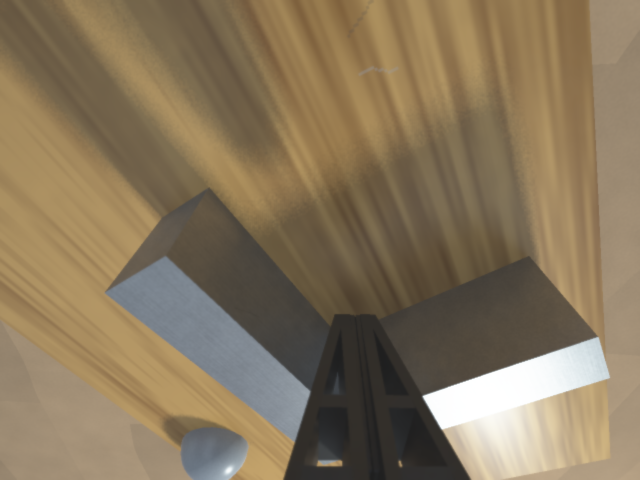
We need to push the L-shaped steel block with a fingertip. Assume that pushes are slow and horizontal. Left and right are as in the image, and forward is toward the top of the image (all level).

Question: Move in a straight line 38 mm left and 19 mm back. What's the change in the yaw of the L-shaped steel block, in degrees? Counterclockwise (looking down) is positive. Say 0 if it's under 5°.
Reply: 17

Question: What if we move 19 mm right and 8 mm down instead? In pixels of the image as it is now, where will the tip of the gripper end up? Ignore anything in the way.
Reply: [414, 315]

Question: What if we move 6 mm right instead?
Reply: [374, 335]

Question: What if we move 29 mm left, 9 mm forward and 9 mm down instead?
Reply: [246, 288]
